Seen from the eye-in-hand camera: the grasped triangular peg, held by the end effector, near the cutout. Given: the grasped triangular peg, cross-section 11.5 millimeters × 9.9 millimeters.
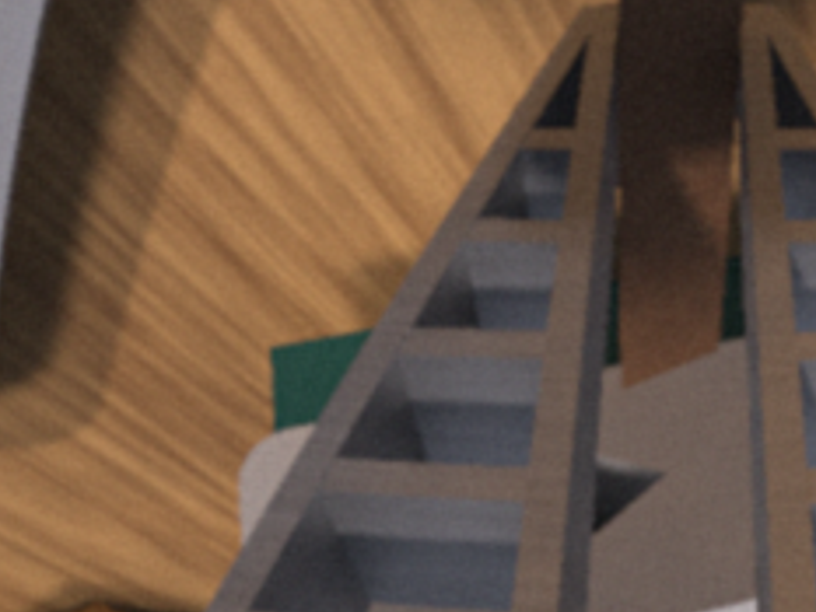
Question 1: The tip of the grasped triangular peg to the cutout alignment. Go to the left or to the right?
Left
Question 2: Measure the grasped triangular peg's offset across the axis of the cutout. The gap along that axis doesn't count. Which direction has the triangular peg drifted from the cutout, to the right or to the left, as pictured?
It has drifted to the right.
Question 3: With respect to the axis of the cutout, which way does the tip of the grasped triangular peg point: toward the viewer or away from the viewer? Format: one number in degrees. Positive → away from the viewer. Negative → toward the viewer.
-6.3
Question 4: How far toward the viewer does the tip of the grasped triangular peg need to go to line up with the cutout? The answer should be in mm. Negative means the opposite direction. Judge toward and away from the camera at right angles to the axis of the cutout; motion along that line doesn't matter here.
-1
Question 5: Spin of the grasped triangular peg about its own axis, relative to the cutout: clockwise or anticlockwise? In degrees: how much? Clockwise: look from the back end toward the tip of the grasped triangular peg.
15.9° clockwise
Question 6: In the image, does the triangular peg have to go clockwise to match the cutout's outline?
No.
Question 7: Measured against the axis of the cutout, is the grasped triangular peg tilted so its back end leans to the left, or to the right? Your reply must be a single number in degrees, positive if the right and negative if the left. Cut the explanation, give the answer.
2.0
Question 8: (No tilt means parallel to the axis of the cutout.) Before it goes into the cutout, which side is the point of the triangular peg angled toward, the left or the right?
It's angled toward the left.
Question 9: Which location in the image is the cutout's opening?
[610, 485]
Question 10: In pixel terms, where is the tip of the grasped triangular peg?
[655, 349]
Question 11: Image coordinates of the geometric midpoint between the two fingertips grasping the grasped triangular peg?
[679, 55]
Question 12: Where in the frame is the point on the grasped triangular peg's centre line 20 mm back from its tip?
[658, 211]
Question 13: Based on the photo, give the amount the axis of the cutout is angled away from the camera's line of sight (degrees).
26.9
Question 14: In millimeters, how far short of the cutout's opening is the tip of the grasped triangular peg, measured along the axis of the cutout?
33 mm
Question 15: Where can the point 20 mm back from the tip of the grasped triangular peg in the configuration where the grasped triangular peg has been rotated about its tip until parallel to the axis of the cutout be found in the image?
[652, 228]
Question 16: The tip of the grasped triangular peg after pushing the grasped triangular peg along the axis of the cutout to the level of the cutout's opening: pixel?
[659, 487]
